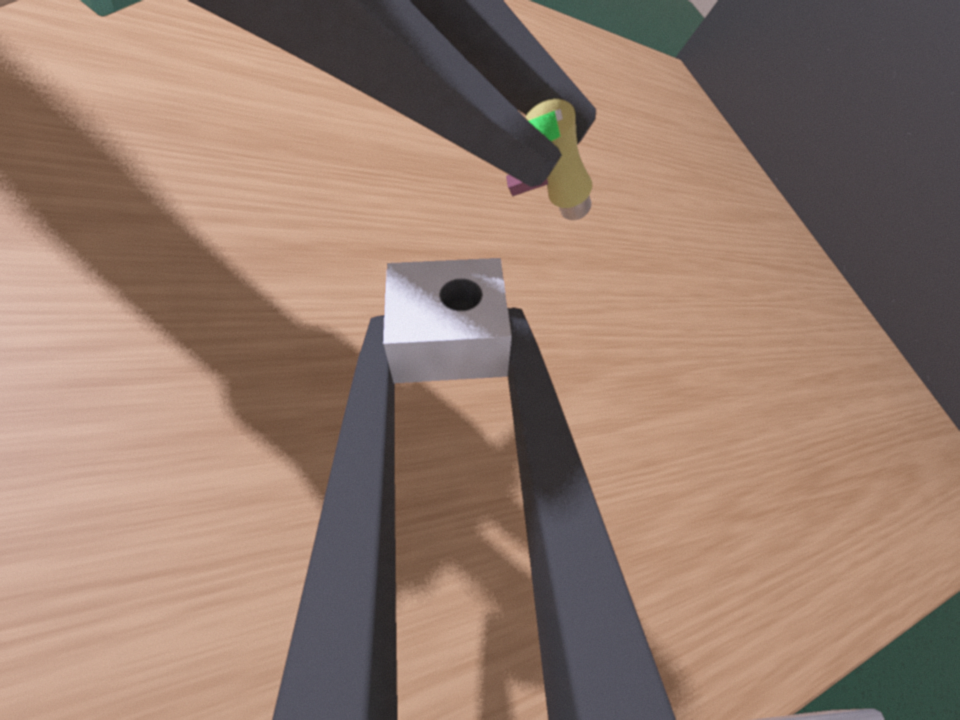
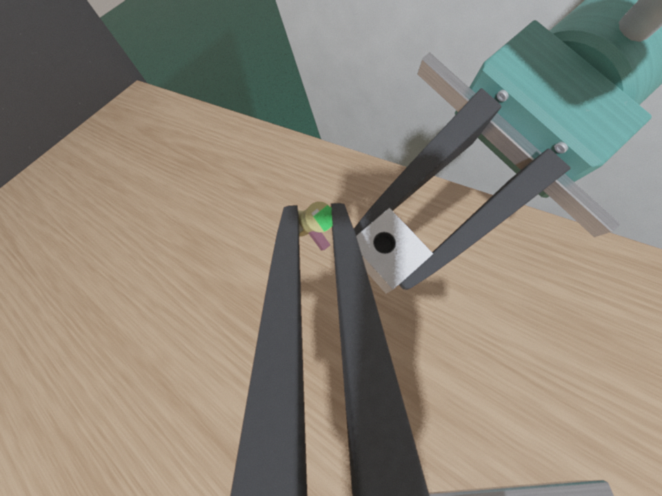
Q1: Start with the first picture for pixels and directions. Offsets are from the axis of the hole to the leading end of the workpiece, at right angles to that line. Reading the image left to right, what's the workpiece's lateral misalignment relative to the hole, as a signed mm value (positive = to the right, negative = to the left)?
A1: +24.3 mm
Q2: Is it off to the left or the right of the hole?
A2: right
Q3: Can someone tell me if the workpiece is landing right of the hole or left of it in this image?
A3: It's landing right of it.
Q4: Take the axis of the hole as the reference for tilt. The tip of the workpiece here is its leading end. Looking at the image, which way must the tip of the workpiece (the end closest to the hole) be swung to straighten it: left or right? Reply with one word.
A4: left
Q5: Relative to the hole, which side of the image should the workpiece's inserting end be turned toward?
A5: Left
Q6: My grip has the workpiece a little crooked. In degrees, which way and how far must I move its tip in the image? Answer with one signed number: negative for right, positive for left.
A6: 20°
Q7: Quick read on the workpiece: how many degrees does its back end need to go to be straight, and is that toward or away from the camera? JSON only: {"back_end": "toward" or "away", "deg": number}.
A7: {"back_end": "away", "deg": 15}
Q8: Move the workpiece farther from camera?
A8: No
